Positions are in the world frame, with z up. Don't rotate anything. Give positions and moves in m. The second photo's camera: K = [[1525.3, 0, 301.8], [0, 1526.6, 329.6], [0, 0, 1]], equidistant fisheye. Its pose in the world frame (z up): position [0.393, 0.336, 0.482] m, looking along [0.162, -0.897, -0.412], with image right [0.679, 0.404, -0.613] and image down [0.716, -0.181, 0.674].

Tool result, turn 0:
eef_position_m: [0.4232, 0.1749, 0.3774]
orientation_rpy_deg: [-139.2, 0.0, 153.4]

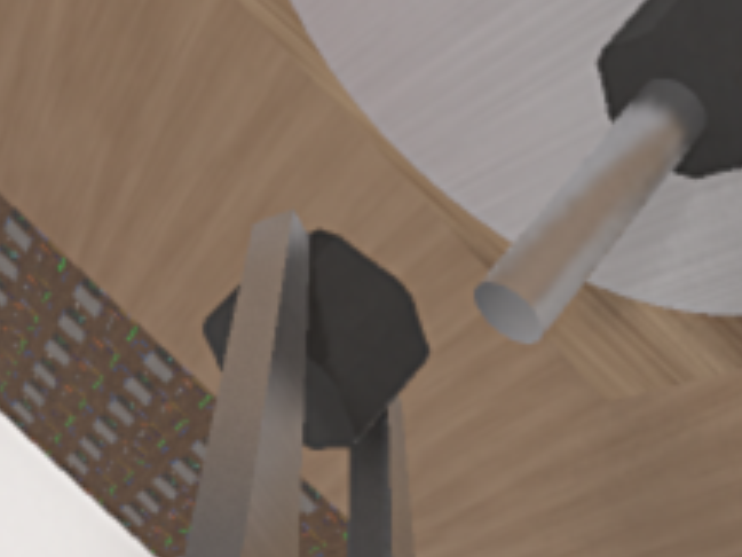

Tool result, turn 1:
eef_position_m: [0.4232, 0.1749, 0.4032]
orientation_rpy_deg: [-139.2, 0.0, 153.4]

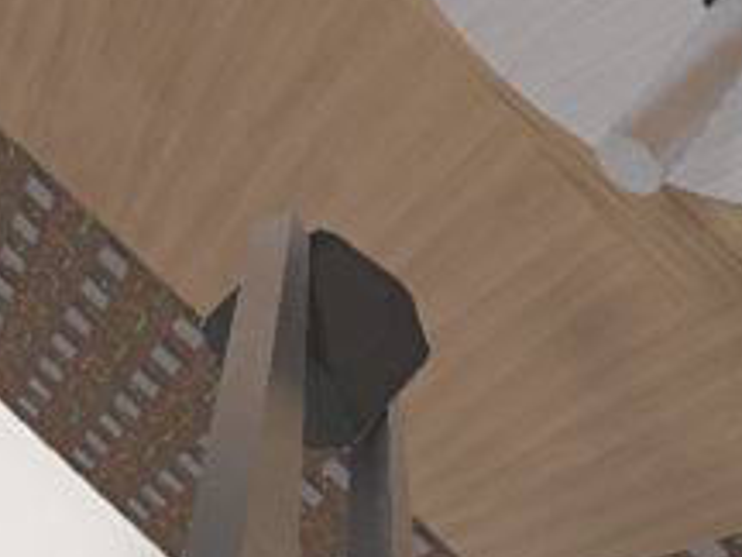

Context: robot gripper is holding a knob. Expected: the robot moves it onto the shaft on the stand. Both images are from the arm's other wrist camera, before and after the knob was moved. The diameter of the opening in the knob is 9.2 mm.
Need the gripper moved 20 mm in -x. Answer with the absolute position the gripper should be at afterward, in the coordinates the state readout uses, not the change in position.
[0.4032, 0.1749, 0.4032]
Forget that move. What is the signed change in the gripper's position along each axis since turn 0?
[0.0000, 0.0000, 0.0258]
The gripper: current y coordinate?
0.1749 m
